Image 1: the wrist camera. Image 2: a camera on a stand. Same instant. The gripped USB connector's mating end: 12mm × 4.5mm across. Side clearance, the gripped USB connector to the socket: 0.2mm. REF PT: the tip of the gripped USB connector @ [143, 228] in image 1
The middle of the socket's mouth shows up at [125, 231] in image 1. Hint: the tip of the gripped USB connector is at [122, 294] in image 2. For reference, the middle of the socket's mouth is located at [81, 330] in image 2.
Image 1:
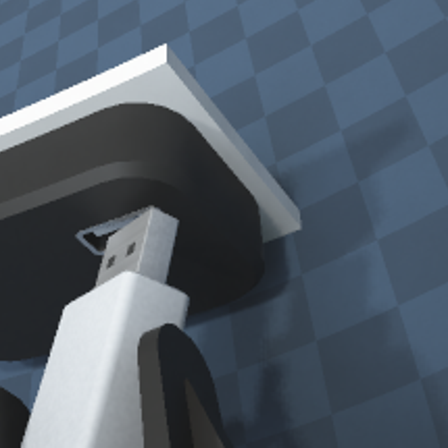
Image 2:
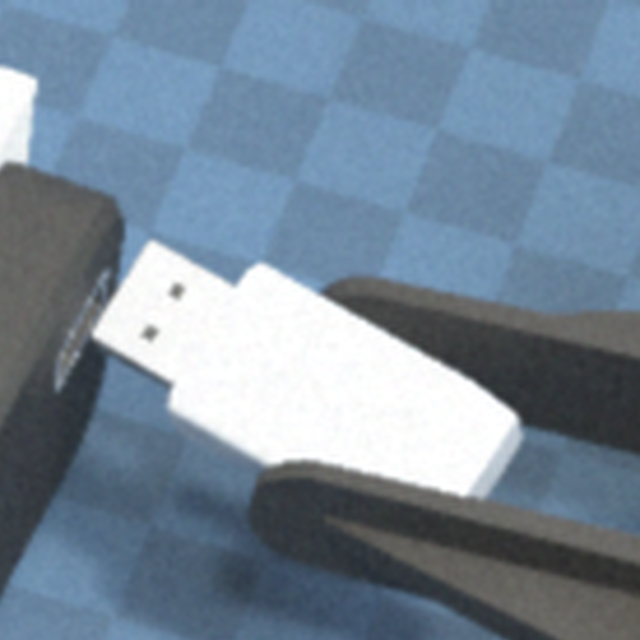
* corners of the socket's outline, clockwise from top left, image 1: [80, 235], [153, 209], [171, 227], [99, 252]
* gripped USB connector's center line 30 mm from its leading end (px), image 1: [93, 422]
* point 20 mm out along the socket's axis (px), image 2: [251, 392]
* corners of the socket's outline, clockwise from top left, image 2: [105, 274], [101, 305], [57, 386], [61, 355]
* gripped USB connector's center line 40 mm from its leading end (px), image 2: [433, 471]
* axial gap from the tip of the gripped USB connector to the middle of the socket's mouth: 0.28 cm
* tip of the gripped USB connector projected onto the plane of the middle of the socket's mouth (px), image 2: [99, 286]
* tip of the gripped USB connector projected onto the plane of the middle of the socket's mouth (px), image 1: [143, 213]
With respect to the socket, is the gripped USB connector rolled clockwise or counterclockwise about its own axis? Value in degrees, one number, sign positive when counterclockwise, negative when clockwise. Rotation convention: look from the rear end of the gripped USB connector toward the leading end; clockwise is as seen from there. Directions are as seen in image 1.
+25.4
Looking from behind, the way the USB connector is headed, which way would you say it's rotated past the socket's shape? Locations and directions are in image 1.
Counterclockwise.
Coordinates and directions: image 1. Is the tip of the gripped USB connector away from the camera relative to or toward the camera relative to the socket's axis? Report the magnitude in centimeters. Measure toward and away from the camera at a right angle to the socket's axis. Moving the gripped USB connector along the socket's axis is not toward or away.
toward, 0.45 cm
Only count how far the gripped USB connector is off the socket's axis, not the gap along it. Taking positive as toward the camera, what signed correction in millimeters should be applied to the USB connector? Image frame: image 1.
-4.5 mm
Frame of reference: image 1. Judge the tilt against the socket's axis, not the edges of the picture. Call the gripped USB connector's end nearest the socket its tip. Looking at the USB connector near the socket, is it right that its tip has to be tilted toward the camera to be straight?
No
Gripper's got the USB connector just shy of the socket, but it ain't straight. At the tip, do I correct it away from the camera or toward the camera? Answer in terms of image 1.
Away
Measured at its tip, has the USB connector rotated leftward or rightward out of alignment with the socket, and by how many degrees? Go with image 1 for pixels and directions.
Rightward, 9.4°
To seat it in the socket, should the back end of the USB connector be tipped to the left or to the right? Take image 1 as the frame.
right
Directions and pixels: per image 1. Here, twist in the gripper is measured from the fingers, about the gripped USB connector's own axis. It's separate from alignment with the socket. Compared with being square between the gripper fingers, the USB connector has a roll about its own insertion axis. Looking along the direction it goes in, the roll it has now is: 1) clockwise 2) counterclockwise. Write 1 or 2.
2
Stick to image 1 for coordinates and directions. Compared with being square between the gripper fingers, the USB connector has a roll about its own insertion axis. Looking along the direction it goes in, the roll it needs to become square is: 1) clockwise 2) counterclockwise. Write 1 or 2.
1
